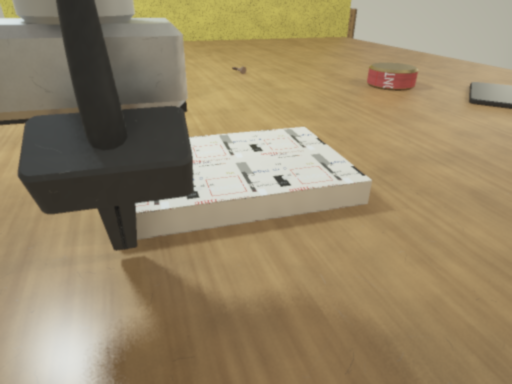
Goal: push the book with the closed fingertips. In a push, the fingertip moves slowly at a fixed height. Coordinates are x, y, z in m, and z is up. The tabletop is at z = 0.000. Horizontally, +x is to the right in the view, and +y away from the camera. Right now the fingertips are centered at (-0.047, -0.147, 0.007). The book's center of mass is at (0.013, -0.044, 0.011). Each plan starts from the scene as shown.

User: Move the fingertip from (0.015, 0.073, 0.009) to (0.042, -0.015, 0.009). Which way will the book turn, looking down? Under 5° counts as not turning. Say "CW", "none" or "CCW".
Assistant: CW

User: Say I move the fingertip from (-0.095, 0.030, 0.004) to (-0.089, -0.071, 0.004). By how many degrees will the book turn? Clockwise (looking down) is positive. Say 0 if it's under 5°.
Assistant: -25

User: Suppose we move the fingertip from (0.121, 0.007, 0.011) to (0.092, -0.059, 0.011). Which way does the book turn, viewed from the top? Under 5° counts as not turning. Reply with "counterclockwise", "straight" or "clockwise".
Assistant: clockwise
